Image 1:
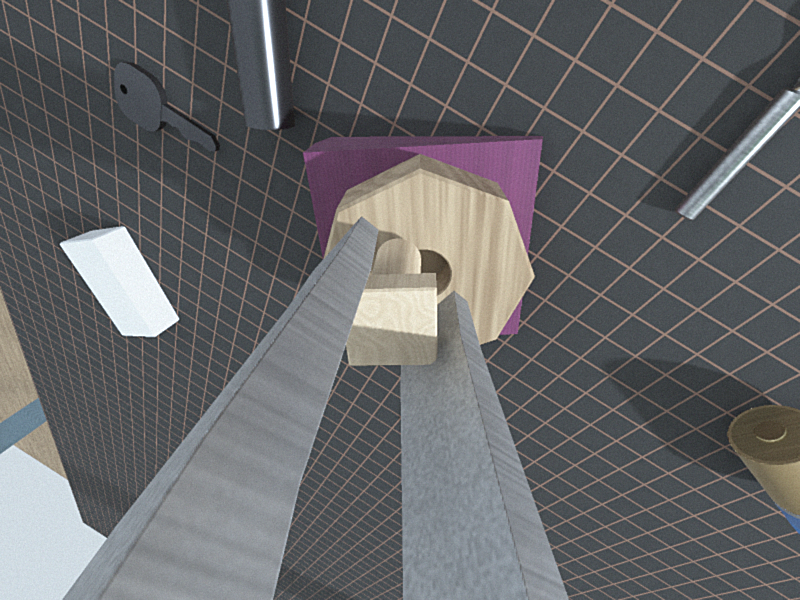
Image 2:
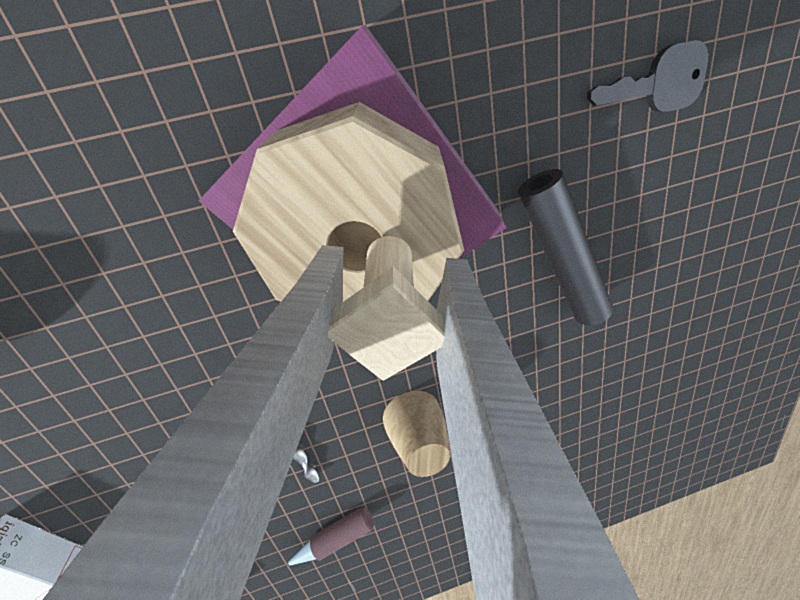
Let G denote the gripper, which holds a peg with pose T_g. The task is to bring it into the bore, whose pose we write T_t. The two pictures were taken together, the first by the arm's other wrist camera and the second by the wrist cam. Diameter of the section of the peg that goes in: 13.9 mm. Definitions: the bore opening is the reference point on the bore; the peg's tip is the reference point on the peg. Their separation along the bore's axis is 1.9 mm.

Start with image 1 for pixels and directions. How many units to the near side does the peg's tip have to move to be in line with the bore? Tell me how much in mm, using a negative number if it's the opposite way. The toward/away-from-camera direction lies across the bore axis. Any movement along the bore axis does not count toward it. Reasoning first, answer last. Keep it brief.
Image 1: leading end at [398, 257], bore at [423, 274]
Image 2: leading end at [389, 253], bore at [356, 247]
Let g be the gap along the axis, d the offset away from image 1's camera, and s the offset to the right in image 1
s ≈ -8.1 mm
In image 1 it looks -5.6 mm out along the axis: 0.48 g + 0.88 d + 0.06 s = -5.6
In image 2 it looks -0.2 mm out along the axis: 0.5 g - 0.58 d + 0.64 s = -0.2
Solving: g = 2.0 mm, d = -6.9 mm
Answer: -6.9

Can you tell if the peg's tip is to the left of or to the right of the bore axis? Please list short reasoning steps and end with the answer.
Leading end at [398, 257], bore at [423, 274]
Gap along the axis ≈ 1.9 mm
Pushed straight in, it lands at [399, 254]
Its miss has a component of 25.0 px left
Scale that way ≈ 3.1 px/mm
Offset = 25.0 / 3.1 = 8.1 mm
Answer: Left
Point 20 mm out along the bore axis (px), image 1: [423, 308]
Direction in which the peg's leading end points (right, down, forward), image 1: [0.05, -0.53, 0.85]
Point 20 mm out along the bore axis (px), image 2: [349, 284]
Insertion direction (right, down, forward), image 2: [0.00, -0.60, 0.80]
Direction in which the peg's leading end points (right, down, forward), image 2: [-0.01, -0.60, 0.80]
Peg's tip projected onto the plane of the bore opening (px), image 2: [389, 250]
